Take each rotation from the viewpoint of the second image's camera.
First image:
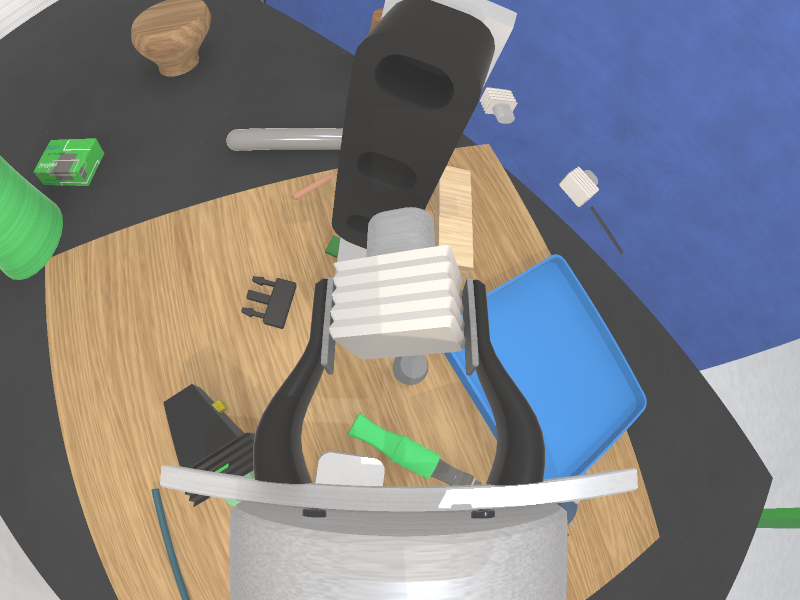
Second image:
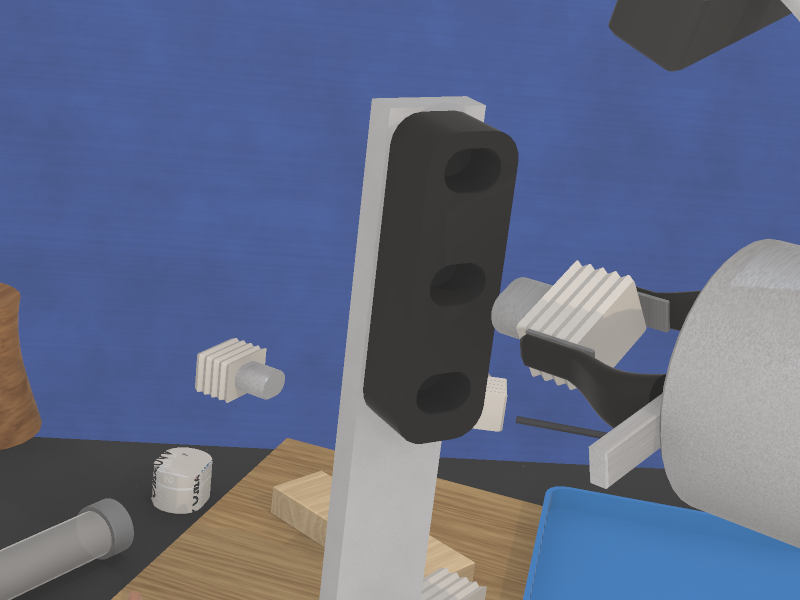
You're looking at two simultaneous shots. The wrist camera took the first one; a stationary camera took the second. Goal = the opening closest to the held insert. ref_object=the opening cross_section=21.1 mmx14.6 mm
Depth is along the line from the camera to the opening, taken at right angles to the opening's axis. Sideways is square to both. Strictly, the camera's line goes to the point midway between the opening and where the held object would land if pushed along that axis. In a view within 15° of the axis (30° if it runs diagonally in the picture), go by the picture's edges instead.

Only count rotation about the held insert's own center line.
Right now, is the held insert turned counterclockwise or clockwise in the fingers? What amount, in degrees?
counterclockwise, 17°
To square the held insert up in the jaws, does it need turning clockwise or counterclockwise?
clockwise
